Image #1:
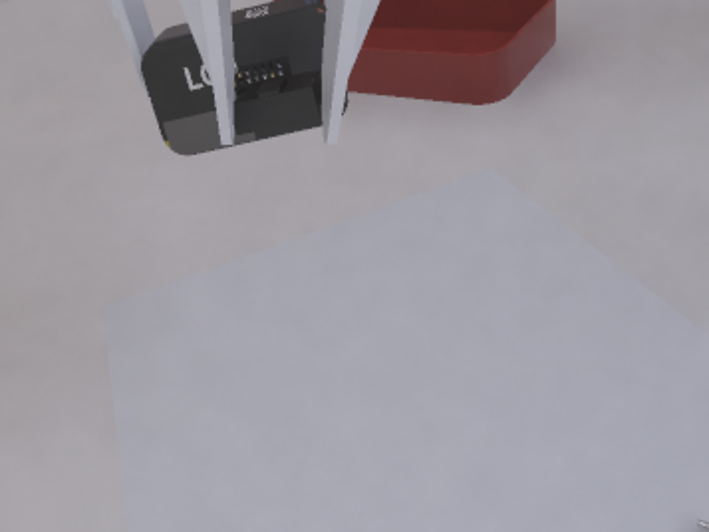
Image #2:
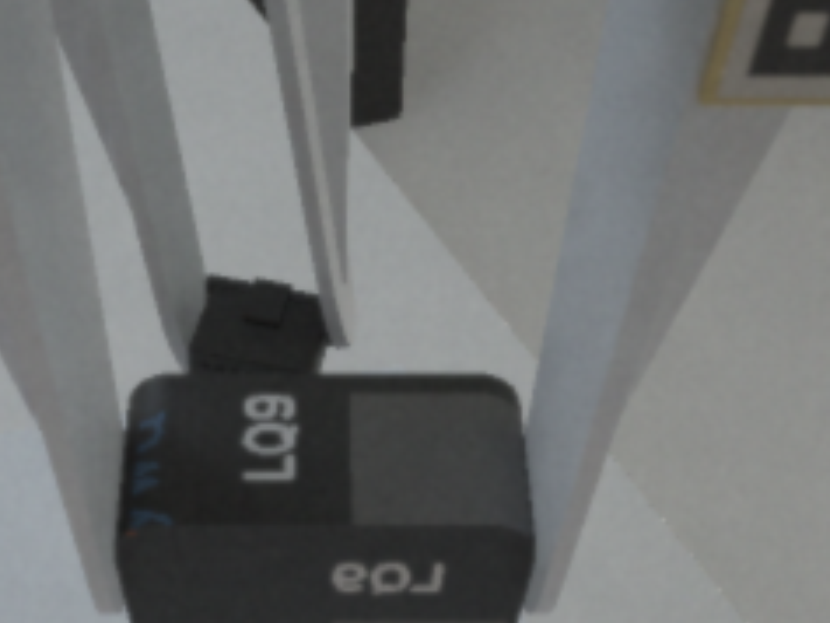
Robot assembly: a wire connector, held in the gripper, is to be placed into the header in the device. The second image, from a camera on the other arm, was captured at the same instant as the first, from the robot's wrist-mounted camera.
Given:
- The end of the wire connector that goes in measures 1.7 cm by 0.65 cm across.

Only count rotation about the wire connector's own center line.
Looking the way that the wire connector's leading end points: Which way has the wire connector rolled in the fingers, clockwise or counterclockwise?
counterclockwise

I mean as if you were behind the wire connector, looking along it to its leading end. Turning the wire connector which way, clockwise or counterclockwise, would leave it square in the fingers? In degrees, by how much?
clockwise, 16°

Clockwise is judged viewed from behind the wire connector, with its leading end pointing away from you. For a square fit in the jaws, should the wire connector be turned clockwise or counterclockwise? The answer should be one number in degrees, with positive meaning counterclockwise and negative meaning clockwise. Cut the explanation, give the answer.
-16
